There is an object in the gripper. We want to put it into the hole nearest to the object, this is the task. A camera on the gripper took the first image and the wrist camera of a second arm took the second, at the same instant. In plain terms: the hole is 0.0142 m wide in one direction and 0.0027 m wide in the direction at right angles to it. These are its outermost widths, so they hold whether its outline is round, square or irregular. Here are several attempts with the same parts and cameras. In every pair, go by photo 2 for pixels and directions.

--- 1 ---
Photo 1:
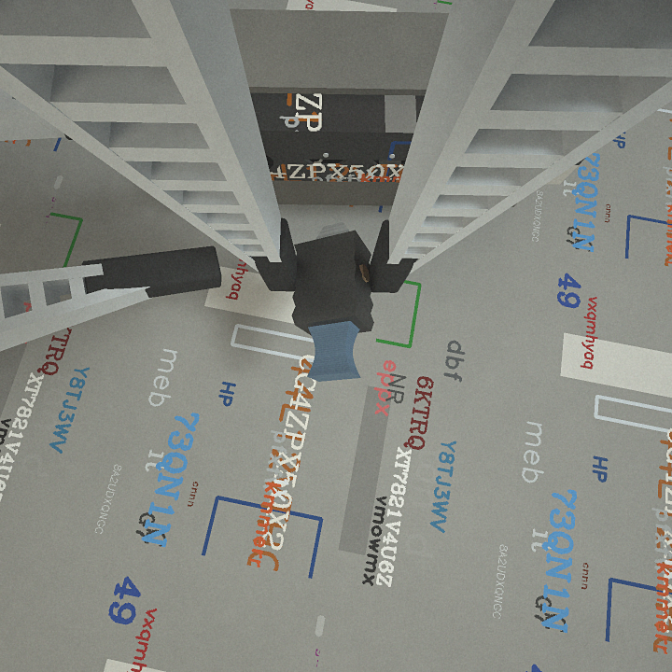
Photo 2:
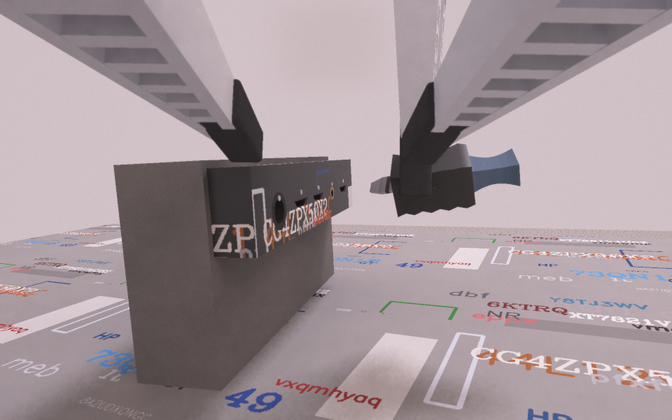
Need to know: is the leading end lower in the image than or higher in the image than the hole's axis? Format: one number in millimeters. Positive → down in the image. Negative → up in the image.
-5.5
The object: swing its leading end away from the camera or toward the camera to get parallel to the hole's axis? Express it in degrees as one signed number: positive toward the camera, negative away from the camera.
0
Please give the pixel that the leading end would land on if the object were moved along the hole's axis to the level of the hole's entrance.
[303, 190]
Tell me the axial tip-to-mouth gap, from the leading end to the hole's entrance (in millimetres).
29.1 mm

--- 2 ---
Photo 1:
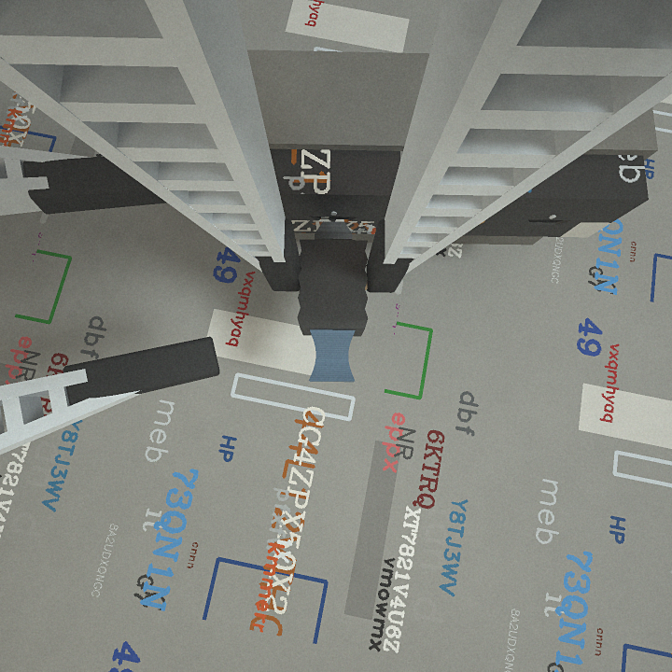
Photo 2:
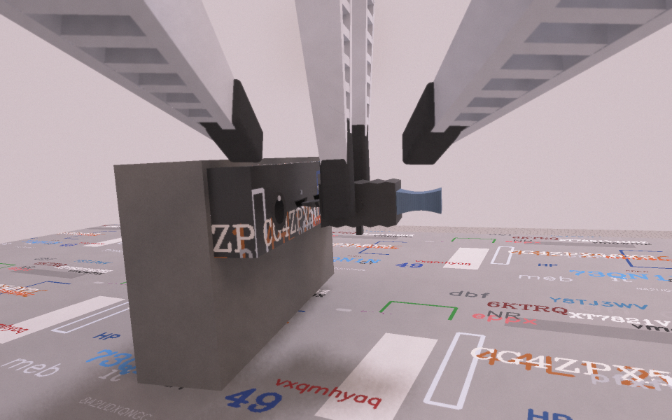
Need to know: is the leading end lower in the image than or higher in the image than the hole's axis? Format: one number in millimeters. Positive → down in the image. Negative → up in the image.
0.0
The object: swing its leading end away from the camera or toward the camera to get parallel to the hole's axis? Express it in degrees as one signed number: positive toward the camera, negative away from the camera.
0
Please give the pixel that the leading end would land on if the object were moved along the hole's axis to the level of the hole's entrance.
[301, 203]
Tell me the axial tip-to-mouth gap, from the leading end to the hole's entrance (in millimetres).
1.2 mm

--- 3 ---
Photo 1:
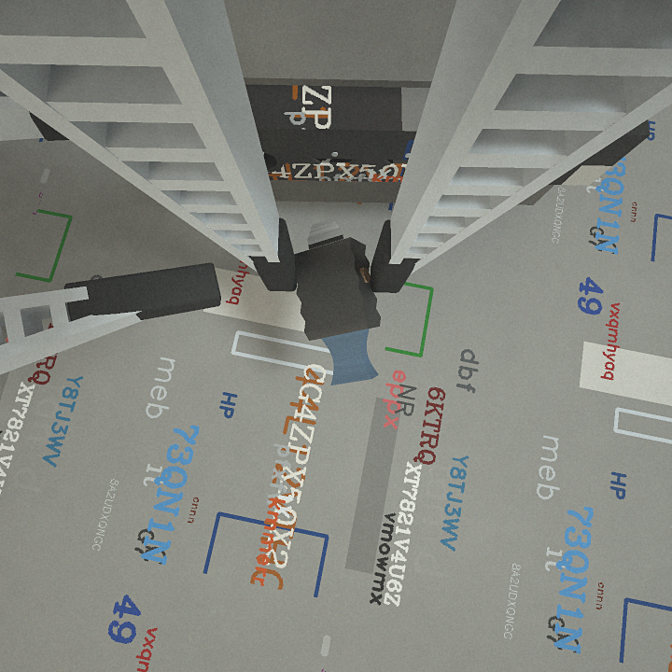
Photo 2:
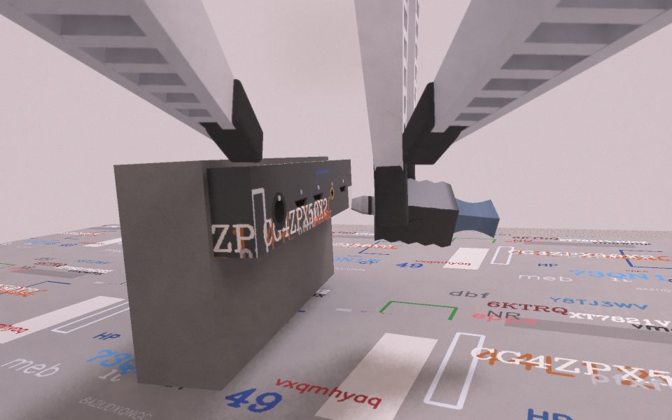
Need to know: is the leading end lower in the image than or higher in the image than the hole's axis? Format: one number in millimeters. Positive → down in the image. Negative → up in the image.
0.9
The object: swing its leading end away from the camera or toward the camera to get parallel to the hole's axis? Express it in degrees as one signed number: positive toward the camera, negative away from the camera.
-13
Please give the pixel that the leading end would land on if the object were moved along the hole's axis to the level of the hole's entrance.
[298, 205]
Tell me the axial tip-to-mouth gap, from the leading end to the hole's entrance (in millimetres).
22.4 mm
